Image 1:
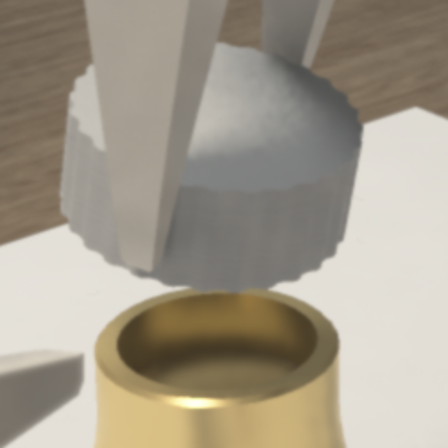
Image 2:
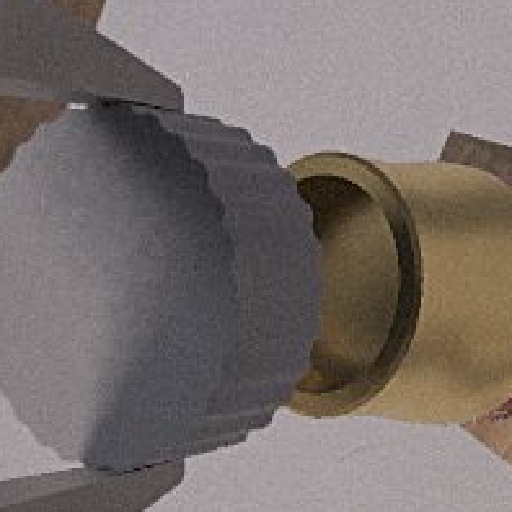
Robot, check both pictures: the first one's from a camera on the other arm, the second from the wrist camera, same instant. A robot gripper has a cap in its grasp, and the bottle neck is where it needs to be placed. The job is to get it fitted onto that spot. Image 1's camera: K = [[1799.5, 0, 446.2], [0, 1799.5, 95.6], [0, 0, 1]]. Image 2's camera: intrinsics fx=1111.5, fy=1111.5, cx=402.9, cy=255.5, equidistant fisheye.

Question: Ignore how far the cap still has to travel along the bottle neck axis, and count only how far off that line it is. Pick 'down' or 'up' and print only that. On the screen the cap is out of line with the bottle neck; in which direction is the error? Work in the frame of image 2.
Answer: down
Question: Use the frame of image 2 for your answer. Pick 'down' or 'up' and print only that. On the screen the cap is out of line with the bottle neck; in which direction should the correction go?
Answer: up
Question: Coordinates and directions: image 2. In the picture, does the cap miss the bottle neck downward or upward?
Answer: It misses downward in the picture.
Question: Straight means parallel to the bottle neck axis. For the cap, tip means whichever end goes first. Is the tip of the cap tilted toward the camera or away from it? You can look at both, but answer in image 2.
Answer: away
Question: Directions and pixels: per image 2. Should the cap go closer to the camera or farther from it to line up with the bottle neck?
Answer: Closer
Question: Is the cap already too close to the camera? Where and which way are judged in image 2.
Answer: No
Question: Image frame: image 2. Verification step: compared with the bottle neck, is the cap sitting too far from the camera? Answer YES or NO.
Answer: YES
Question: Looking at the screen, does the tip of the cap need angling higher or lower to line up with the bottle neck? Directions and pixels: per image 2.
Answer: Lower
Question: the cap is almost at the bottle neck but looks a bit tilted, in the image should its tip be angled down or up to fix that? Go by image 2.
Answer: its tip should be angled down.
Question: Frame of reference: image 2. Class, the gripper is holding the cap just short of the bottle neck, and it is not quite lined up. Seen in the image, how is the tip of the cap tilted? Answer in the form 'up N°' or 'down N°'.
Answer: up 3.9°
